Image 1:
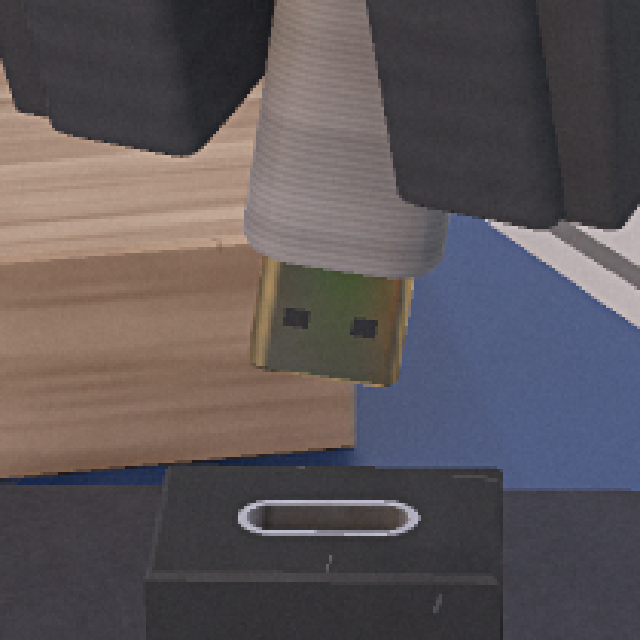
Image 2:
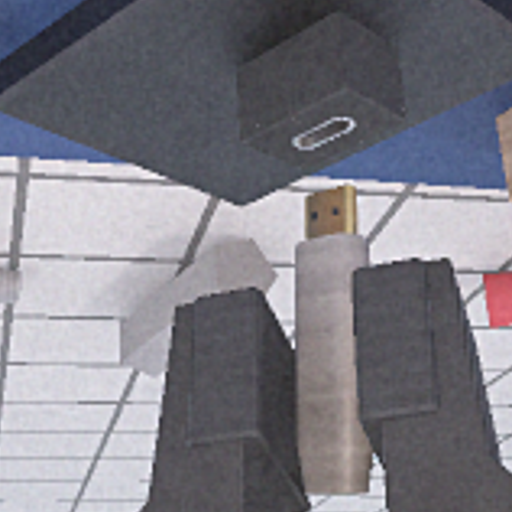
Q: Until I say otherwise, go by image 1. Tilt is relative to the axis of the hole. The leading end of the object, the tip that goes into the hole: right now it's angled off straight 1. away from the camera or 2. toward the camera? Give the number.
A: 2
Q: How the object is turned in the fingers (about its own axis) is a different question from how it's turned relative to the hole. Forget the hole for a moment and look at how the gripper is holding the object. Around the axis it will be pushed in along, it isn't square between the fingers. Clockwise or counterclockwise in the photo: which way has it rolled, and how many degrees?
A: counterclockwise, 27.0 degrees
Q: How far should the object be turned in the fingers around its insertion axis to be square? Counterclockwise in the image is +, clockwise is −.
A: -27.0°
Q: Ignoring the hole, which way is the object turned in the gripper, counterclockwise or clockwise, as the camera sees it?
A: It's turned counterclockwise in the gripper.
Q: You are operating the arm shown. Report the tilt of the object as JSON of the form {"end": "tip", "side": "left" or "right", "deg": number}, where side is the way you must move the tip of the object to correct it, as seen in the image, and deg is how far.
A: {"end": "tip", "side": "right", "deg": 9.2}
